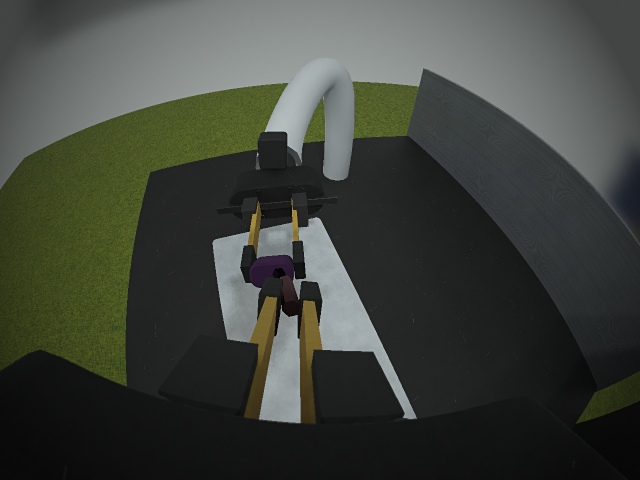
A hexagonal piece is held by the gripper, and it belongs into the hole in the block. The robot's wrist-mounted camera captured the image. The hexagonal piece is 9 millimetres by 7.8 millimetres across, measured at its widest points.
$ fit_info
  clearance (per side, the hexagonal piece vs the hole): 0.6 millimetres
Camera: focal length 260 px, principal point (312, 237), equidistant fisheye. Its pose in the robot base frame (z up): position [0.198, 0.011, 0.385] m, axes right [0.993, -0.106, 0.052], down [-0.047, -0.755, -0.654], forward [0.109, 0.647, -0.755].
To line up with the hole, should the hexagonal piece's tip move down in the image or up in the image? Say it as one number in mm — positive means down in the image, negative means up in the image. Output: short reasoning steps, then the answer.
Tip at (285, 282), hole at (279, 274)
Gap along the axis ≈ 29.2 mm
Pushed straight in, it lands at (287, 270)
Its miss has a component of 3.5 px up in the image
Scale that way ≈ 1.32 px/mm
Offset = 3.5 / 1.32 = 2.7 mm
=> 2.7
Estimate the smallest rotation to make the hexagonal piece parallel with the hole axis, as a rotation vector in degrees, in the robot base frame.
[-1, -5, -5]
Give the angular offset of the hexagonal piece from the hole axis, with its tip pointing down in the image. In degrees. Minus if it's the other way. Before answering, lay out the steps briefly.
Tip at (285, 282)
30 mm back along its center line: (289, 299)
If it were straight, that would be at (282, 298)
The difference has a component of 0.7 px down in the image
At about 1.83 px/mm, that's 0.7 / 1.83 = 0.4 mm
Its tail end leans asin(0.4 / 30) = 1° that way, so its tip points up in the image
=> -1
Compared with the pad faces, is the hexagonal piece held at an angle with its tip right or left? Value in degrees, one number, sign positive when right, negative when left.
-7
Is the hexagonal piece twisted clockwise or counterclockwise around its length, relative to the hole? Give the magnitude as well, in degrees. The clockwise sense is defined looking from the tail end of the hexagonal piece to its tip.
7 deg counterclockwise
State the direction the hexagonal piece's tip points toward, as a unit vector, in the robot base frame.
[-0.05, 0.75, -0.66]
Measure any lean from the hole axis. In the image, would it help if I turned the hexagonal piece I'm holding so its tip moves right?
Yes
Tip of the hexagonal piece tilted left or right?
Left
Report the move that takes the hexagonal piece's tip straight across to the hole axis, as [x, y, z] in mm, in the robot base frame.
[-6.2, -1.4, -2.1]
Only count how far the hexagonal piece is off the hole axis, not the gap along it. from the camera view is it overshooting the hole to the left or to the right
to the right
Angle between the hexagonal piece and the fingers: 7 deg
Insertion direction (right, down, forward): [-0.05, -0.11, 0.99]
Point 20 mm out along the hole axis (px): (276, 281)
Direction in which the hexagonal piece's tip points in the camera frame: [-0.17, -0.13, 0.98]
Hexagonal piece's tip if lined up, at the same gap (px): (275, 286)
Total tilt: 7 deg
